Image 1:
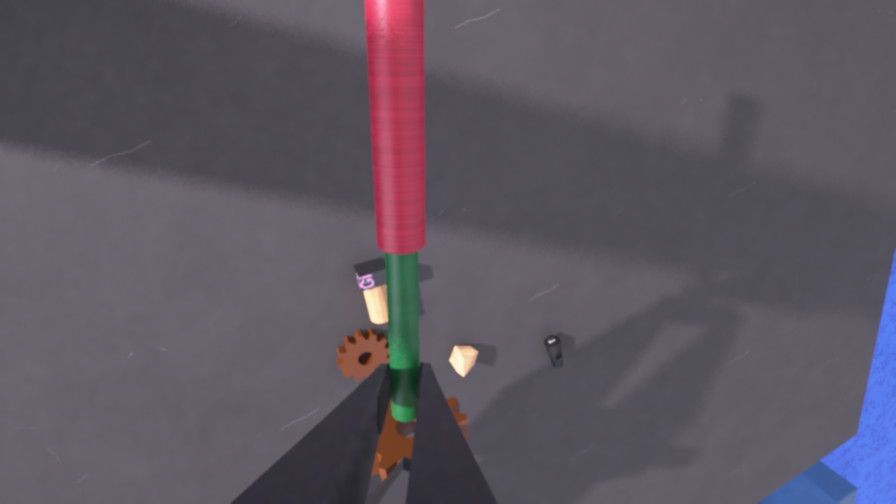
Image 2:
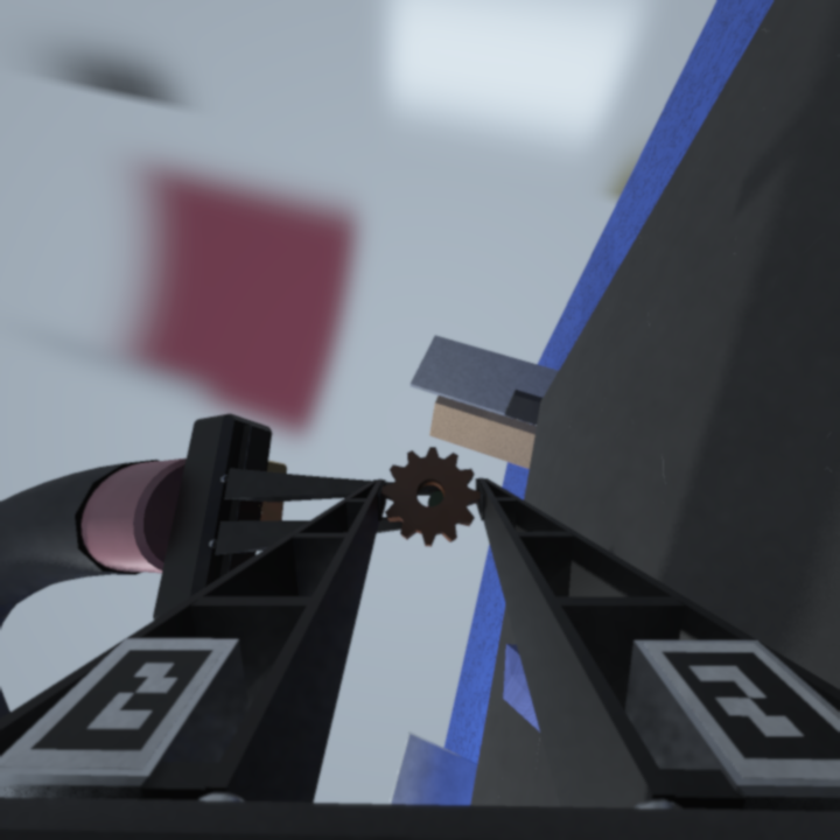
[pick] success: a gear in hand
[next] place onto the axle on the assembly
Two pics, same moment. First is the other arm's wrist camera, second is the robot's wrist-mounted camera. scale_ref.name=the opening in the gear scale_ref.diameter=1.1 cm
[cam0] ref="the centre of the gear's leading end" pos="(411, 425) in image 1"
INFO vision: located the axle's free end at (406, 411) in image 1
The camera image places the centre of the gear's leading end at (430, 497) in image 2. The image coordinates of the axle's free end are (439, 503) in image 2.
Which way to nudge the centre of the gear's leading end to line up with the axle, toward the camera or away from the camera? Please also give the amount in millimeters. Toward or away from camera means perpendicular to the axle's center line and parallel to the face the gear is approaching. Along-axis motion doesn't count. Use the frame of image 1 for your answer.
Away, 3.7 mm
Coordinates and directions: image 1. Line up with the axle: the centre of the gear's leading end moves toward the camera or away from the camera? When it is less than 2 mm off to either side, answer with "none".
Away
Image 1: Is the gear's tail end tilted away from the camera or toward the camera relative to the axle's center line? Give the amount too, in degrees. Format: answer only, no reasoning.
0 deg
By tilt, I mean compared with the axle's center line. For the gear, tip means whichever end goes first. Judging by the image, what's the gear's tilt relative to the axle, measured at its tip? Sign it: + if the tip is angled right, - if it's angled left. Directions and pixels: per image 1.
-8°
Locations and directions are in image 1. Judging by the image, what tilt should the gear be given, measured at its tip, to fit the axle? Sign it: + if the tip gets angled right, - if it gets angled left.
8°
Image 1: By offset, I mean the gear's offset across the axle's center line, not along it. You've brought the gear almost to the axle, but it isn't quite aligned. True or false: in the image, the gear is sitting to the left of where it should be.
False
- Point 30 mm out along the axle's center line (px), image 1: (407, 475)
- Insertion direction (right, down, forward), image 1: [0.01, -0.92, -0.40]
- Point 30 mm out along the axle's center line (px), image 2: (439, 496)
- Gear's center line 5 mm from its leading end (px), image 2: (430, 494)
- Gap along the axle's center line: 2.7 mm
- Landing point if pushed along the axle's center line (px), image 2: (430, 498)
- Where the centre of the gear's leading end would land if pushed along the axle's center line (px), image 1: (411, 418)
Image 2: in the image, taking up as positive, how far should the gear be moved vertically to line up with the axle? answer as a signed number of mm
-2.0 mm
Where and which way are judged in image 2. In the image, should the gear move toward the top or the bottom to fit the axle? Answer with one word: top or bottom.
bottom
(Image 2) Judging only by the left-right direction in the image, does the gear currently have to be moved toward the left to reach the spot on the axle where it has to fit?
No
